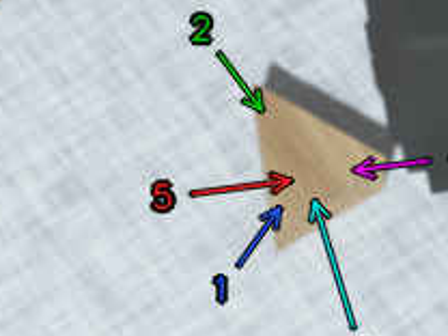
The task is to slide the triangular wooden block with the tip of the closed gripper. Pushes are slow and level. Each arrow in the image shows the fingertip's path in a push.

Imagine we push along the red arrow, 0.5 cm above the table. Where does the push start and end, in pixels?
From (192, 193) to (289, 180)

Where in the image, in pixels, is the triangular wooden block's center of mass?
(304, 169)

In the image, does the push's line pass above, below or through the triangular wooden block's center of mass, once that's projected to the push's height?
Through it

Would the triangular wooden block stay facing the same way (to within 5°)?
Yes
